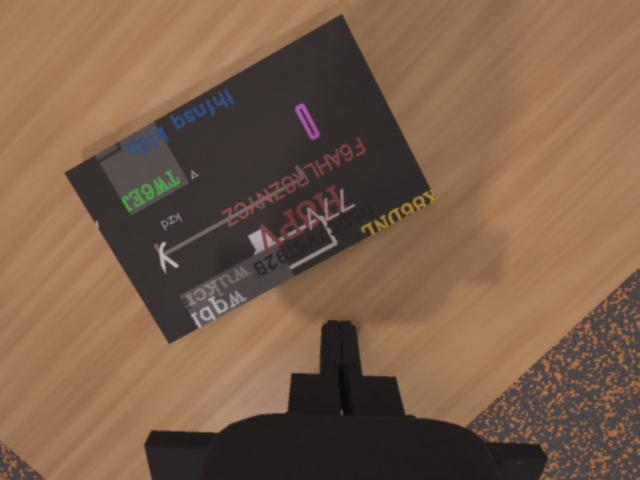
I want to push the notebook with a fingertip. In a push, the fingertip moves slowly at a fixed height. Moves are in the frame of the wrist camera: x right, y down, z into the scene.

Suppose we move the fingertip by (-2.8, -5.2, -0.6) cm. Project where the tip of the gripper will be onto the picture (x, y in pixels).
(276, 231)

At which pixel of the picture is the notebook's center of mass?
(254, 187)

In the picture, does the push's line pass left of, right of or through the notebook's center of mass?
Through it

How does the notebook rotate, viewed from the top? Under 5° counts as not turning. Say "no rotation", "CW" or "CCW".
no rotation
